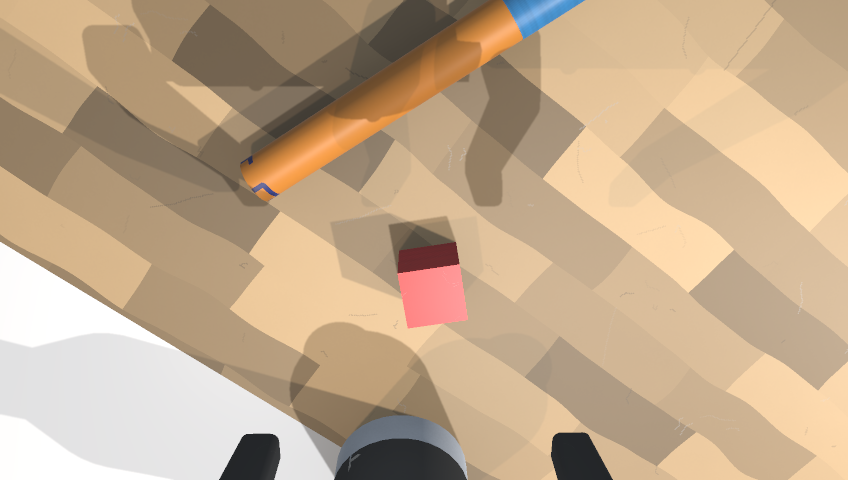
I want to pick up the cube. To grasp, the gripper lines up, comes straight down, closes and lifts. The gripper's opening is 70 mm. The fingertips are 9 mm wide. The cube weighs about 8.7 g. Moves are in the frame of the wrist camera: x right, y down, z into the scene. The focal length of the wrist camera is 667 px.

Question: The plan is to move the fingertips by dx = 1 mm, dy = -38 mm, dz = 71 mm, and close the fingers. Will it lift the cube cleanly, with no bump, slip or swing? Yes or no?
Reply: Yes
